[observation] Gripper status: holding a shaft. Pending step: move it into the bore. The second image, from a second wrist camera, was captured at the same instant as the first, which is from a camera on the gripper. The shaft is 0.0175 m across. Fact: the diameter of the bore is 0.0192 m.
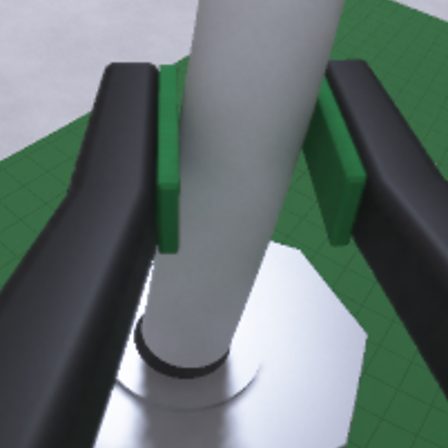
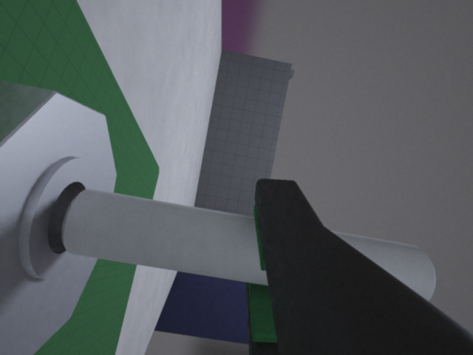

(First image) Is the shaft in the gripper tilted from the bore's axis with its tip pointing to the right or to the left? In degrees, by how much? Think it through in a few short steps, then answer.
Tip at (186, 333)
50 mm back along its center line: (238, 140)
If it were straight, that would be at (238, 140)
The difference has a component of 0.4 px to the right
At about 7.16 px/mm, that's 0.4 / 7.16 = 0.1 mm
Its tail end leans asin(0.1 / 50) = 0° that way
Answer: 0°
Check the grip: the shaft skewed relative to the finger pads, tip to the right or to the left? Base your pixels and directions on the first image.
left
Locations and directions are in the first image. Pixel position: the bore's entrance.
(182, 337)
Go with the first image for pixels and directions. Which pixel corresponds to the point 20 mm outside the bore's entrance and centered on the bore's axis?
(199, 279)
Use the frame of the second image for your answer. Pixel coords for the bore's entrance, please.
(70, 216)
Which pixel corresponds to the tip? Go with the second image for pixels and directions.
(77, 219)
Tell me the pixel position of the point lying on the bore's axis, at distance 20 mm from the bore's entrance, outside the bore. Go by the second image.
(145, 229)
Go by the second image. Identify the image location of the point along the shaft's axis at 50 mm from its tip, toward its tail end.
(260, 250)
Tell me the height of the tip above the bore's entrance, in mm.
2.1 mm
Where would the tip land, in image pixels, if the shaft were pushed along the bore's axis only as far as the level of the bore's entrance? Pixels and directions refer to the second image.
(69, 218)
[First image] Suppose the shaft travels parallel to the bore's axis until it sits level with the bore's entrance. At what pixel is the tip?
(184, 338)
